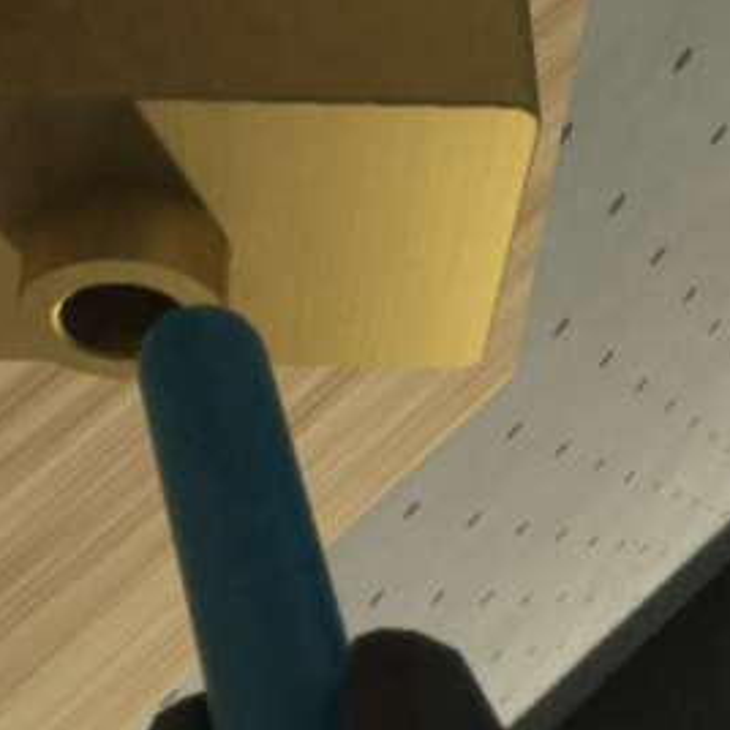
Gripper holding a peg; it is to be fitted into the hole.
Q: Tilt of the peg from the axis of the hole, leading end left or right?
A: Left

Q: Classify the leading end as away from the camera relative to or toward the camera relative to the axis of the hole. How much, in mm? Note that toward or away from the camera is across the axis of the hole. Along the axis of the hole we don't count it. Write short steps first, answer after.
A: Leading end at (191, 319), hole at (122, 323)
Gap along the axis ≈ 7.5 mm
Pushed straight in, it lands at (194, 230)
Its miss has a component of 96.9 px toward the camera
Scale that way ≈ 8.0 px/mm
Offset = 96.9 / 8.0 = 12.1 mm
Answer: 12.1 mm toward

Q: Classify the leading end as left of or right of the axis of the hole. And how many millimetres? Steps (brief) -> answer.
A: Leading end at (191, 319), hole at (122, 323)
Gap along the axis ≈ 7.5 mm
Pushed straight in, it lands at (194, 230)
Its miss has a component of 66.7 px right
Scale that way ≈ 13.76 px/mm
Offset = 66.7 / 13.76 = 4.8 mm
Answer: 4.8 mm right

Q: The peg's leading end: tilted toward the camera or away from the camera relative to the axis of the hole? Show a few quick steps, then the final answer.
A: If it were straight, the peg would be seen about 56° from end-on
It's seen about 52° from end-on
Its back end leans 56 - 52 = 4° toward the camera, so its leading end points away from the camera
Answer: Away
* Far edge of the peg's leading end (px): (190, 338)
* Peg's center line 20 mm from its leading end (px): (254, 573)
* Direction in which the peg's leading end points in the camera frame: [-0.23, -0.80, 0.55]
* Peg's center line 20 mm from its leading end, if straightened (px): (180, 590)
